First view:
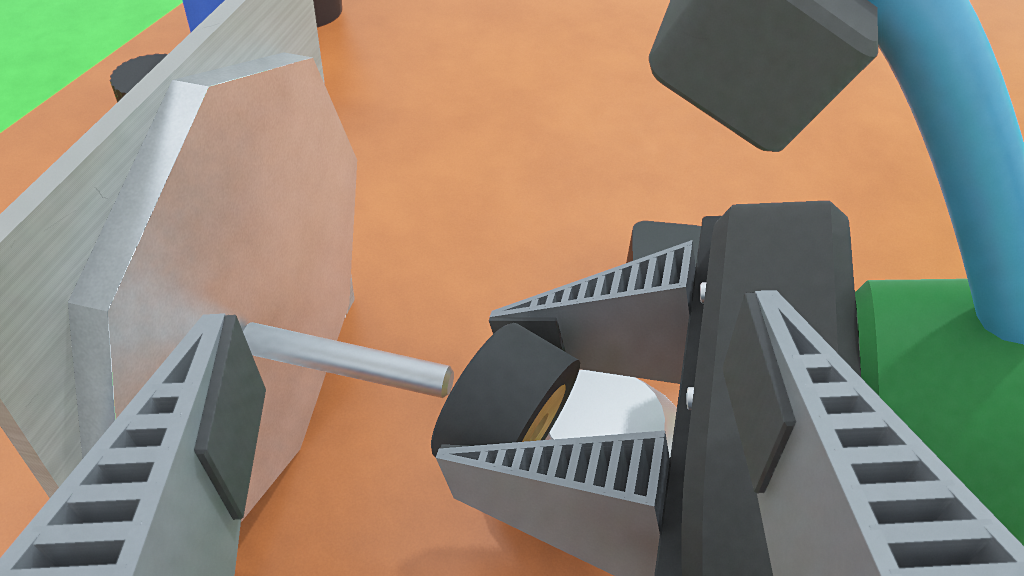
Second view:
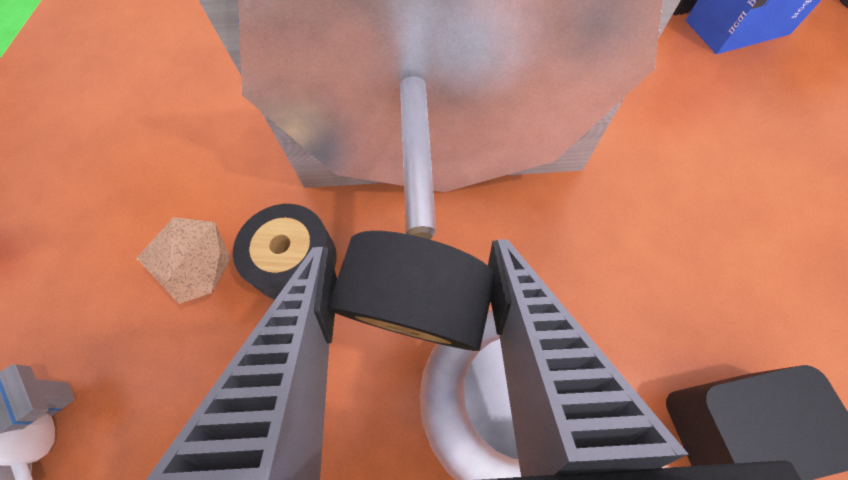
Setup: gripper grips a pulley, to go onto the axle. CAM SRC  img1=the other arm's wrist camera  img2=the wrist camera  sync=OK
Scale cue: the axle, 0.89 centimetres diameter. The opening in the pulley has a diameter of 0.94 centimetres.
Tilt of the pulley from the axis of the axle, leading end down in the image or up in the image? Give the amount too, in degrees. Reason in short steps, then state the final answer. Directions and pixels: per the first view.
Leading end at (475, 388)
20 mm back along its center line: (537, 427)
If it were straight, that would be at (547, 404)
The difference has a component of 24.5 px down in the image
At about 3.83 px/mm, that's 24.5 / 3.83 = 6.4 mm
Its rear end leans asin(6.4 / 20) = 19° that way, so its leading end points up in the image
Answer: up, 19°
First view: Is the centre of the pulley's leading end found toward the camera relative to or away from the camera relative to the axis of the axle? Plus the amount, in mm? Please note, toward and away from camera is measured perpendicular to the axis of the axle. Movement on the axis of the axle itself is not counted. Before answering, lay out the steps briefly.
The first view: leading end at (475, 388), axle at (450, 382)
The second view: leading end at (422, 258), axle at (421, 237)
Let g be the gap along the axis, d the offset away from the first view's camera, and s the offset downward in the first view
s ≈ 0.1 mm
In the first view it looks 6.7 mm out along the axis: 0.98 g + 0.19 d = 6.7
In the second view it looks 0.0 mm across the axis (right is positive): 0.61 d - 0.8 s = 0.0
Solving: g = 6.8 mm, d = 0.1 mm
Answer: away, 0.1 mm
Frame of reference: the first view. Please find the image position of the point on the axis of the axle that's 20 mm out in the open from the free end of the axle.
(522, 399)
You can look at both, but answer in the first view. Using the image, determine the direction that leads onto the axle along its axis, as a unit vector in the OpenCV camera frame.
[-0.97, -0.20, 0.13]
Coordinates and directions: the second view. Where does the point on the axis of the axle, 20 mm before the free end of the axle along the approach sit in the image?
(425, 304)
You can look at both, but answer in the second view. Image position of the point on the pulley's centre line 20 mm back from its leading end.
(403, 329)
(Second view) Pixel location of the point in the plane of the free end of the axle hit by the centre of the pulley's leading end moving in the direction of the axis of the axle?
(421, 237)
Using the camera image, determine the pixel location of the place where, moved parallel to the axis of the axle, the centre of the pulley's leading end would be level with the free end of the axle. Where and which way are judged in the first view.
(450, 383)
